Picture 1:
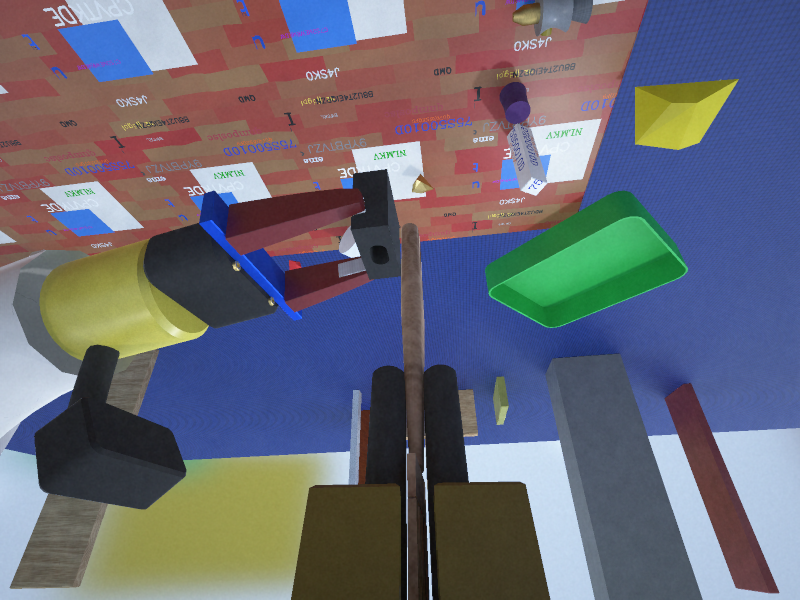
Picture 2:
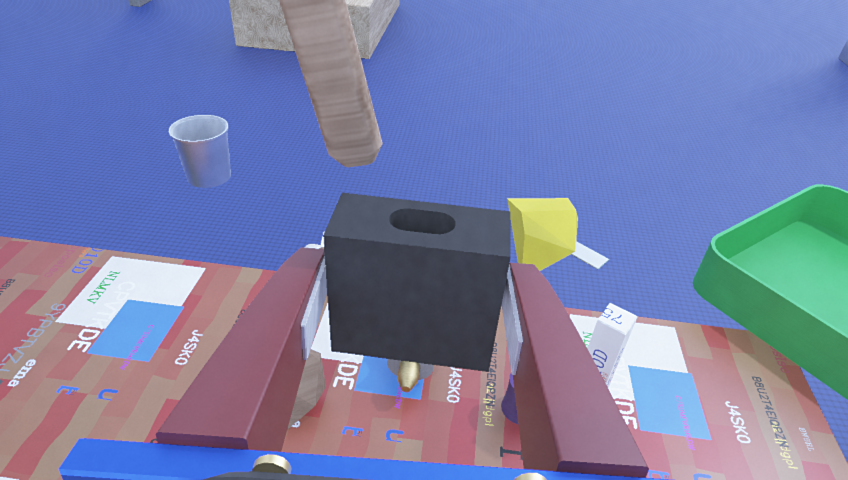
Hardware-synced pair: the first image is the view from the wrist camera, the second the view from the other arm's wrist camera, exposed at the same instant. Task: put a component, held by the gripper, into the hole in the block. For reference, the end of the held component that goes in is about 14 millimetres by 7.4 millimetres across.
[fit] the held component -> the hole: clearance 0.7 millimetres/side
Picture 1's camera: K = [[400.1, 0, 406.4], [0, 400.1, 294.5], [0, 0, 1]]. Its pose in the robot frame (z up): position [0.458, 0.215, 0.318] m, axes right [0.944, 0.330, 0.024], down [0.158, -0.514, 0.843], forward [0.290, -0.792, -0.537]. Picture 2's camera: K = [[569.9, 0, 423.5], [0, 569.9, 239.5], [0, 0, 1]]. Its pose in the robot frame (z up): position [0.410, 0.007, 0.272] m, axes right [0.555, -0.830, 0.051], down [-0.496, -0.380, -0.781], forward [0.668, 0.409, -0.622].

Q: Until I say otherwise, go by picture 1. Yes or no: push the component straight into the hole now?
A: No. Tilt the component's rear end 13.9° further from the camera, pivoting on its leading end. Shift the component 15.3 mm to the left and 20.8 mm further from the camera. Then push it straight in.

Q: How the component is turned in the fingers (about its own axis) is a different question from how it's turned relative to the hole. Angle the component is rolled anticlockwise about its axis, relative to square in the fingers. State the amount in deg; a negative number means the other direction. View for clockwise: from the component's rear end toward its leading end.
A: 7.7

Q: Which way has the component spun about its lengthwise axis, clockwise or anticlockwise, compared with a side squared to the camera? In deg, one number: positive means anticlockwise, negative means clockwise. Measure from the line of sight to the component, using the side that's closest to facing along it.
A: 7.7
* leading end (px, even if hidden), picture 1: [410, 231]
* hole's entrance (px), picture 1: [379, 255]
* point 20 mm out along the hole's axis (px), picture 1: [379, 288]
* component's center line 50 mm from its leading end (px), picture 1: [412, 309]
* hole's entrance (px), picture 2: [422, 221]
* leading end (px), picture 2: [359, 161]
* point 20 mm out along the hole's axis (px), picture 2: [427, 143]
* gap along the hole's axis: 3.1 mm
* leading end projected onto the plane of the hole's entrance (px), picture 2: [359, 172]
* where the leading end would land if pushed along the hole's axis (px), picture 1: [410, 225]

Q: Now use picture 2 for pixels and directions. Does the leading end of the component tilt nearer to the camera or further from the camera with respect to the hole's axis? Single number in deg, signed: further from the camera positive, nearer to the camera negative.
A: -2.2

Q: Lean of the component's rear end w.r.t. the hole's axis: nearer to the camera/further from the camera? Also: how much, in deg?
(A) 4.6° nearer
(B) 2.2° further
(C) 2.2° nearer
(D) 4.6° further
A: B
